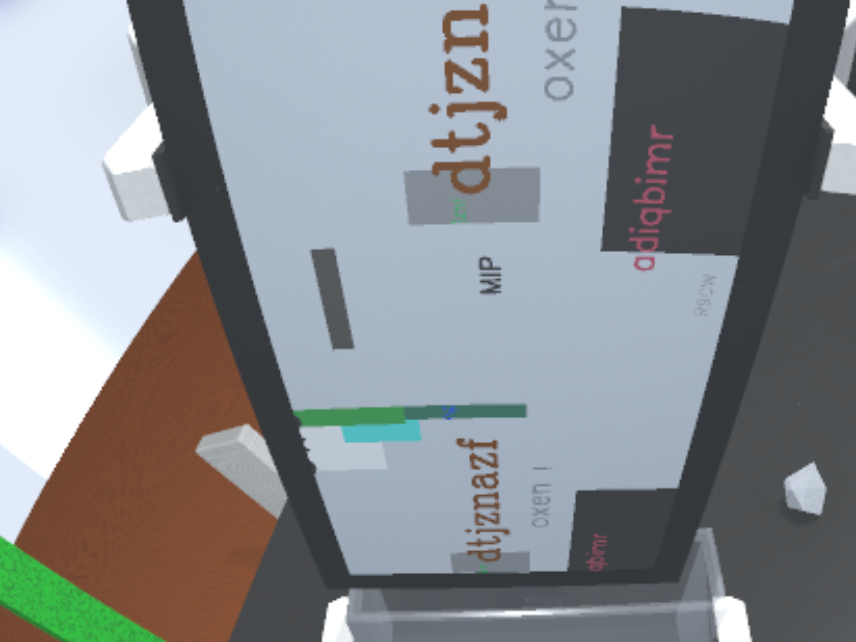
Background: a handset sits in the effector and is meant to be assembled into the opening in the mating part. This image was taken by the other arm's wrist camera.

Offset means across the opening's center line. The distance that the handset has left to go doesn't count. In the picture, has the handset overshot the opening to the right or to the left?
It has overshot to the left.
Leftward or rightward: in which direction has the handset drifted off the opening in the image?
Leftward
